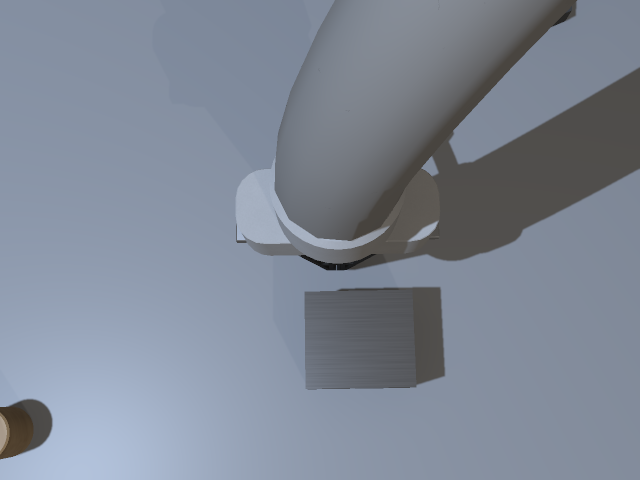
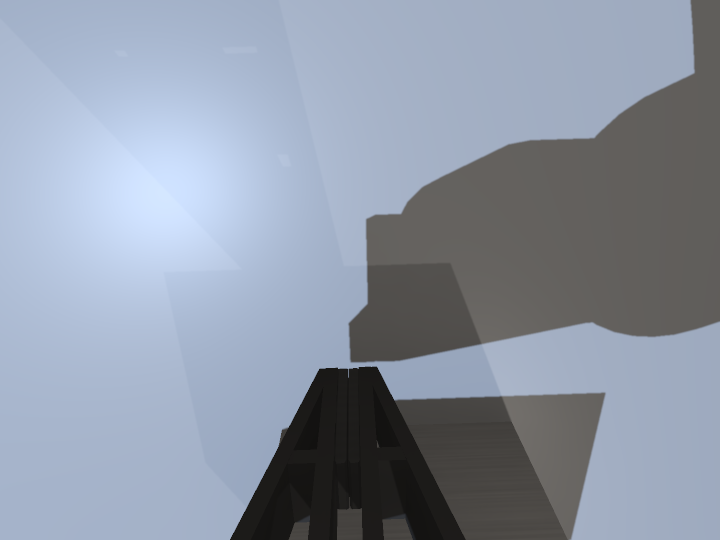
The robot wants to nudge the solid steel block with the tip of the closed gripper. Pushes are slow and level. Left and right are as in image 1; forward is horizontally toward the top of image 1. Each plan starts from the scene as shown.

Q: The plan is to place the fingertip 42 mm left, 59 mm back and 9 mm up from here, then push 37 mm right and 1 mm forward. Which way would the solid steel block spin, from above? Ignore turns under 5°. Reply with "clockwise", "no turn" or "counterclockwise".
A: no turn

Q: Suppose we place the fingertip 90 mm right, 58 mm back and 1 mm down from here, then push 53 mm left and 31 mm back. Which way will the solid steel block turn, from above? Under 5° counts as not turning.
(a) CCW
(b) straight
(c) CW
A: c

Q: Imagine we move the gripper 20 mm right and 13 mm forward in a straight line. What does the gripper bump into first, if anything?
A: Nothing
